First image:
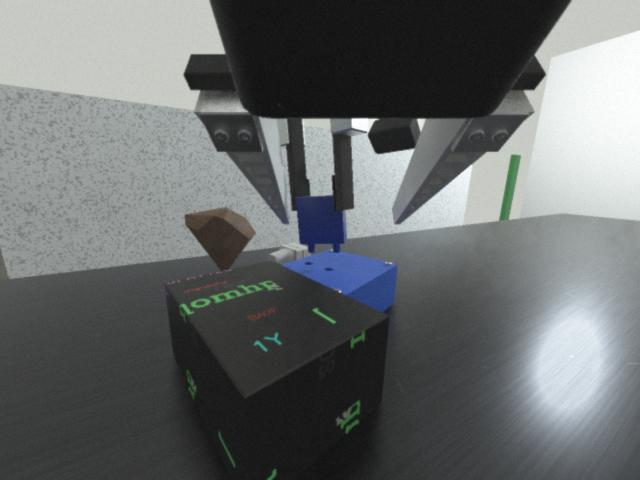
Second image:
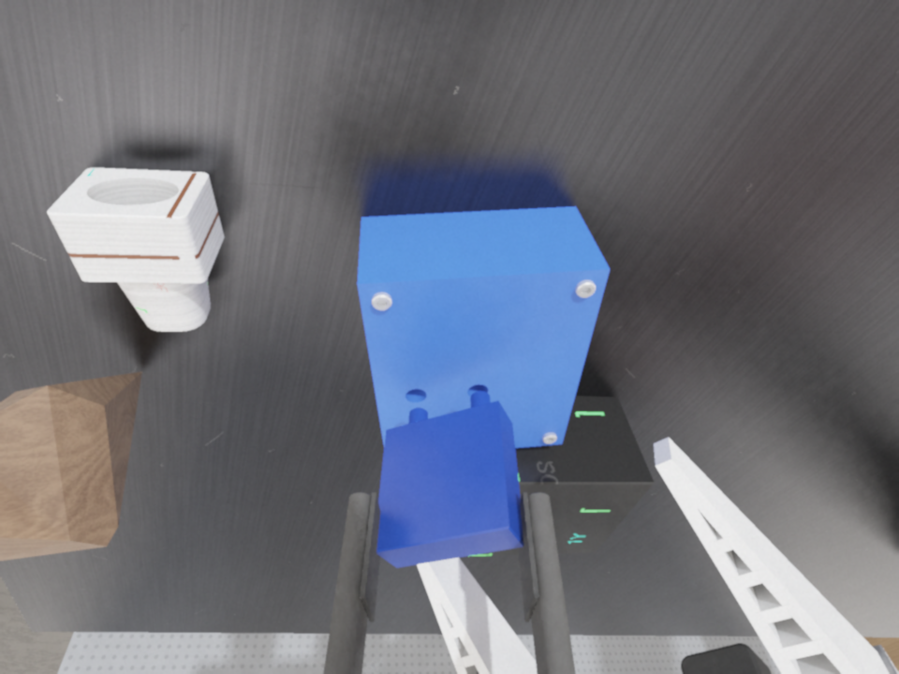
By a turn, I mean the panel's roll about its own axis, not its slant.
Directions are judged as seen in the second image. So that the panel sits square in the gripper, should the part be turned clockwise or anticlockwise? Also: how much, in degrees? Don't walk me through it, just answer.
24° clockwise
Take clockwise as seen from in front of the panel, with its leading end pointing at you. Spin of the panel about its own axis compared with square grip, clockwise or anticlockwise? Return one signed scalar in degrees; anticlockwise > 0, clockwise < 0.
-24
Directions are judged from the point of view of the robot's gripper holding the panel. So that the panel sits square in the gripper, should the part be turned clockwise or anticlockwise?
Clockwise
